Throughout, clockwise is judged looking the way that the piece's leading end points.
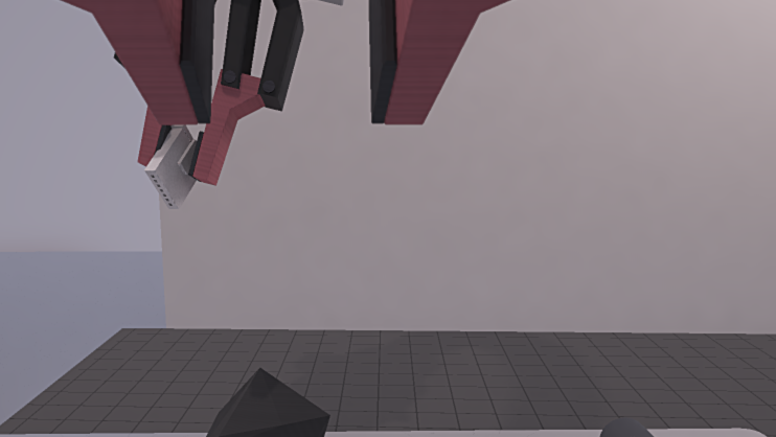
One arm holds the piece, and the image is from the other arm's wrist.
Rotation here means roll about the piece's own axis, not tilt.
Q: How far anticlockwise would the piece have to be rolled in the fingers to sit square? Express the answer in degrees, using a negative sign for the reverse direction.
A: 26

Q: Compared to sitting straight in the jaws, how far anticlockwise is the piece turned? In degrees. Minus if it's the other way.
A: -26
